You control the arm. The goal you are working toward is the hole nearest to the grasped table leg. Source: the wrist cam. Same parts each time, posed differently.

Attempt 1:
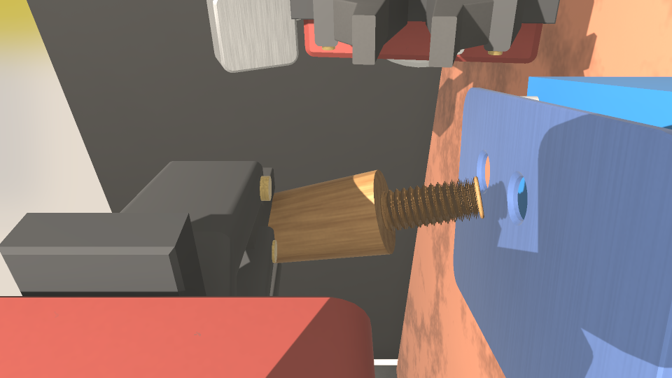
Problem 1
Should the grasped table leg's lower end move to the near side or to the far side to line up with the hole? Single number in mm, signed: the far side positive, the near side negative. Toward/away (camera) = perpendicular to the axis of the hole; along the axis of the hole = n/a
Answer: 6
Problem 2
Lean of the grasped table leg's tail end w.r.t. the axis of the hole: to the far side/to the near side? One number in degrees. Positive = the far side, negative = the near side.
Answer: 18
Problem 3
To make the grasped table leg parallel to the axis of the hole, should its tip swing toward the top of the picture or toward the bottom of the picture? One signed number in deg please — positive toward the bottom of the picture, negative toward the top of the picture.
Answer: 9
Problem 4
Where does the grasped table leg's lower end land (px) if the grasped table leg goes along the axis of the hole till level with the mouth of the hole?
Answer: (526, 197)

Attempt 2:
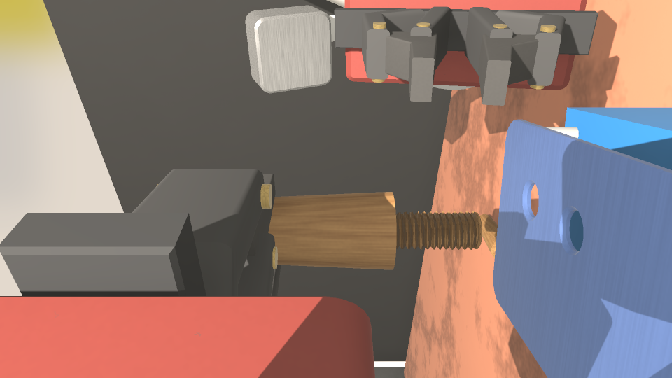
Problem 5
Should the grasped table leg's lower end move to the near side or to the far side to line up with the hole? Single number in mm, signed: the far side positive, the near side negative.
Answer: 0
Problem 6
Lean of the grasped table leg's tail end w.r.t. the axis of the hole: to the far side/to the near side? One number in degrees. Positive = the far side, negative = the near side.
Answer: 0
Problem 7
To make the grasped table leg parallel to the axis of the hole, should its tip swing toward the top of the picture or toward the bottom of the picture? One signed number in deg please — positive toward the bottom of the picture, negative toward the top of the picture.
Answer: 0
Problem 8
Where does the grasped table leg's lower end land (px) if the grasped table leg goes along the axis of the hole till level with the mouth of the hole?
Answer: (570, 230)

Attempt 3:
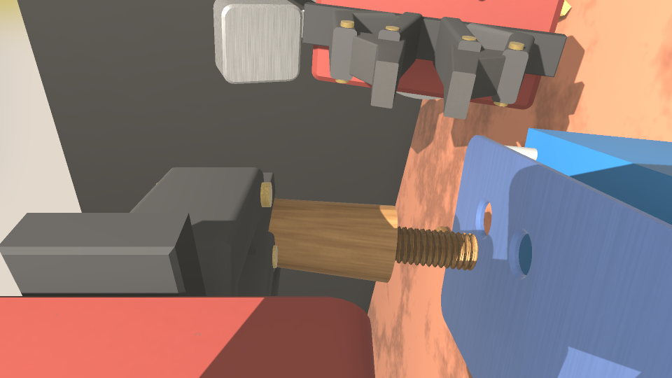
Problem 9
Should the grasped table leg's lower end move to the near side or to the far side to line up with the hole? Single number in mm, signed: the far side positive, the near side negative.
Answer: -7
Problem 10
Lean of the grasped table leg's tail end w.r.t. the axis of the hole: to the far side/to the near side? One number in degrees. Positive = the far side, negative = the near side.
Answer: 1
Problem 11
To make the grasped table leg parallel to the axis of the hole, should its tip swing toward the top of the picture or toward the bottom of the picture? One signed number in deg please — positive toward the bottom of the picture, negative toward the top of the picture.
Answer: -1
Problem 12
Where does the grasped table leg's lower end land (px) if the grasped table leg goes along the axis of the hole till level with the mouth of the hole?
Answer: (507, 255)
